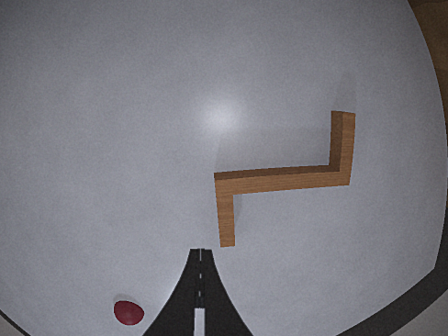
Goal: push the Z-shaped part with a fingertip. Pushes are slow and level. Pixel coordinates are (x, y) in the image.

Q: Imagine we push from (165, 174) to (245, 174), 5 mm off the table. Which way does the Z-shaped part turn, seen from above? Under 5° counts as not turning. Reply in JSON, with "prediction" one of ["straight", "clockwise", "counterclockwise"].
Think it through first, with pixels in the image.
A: In the image, it goes mostly right.
The center of mass is at (286, 178).
The push's line passes through the center of mass.
Pushing right, through the center of mass, slides it with almost no turn.
Answer: {"prediction": "straight"}
